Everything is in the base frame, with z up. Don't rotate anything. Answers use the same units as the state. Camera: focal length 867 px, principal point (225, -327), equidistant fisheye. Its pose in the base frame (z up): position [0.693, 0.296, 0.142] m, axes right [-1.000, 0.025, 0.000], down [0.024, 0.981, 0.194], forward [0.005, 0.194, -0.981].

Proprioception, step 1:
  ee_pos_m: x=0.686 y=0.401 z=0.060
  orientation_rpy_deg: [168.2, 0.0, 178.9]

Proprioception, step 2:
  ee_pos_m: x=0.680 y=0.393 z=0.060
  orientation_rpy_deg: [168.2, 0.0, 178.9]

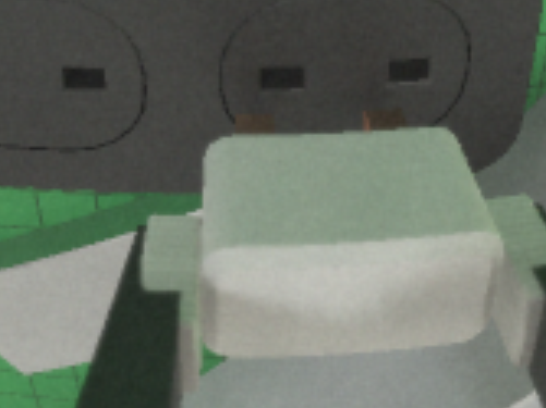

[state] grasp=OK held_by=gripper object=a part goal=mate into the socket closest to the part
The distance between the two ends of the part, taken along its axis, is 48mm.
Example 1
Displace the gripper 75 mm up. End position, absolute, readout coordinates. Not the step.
x=0.680 y=0.393 z=0.135
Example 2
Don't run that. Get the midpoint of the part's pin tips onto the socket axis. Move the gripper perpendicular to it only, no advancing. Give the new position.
x=0.675 y=0.386 z=0.060
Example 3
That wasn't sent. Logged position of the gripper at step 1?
x=0.686 y=0.401 z=0.060
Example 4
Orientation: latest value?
[168.2, 0.0, 178.9]
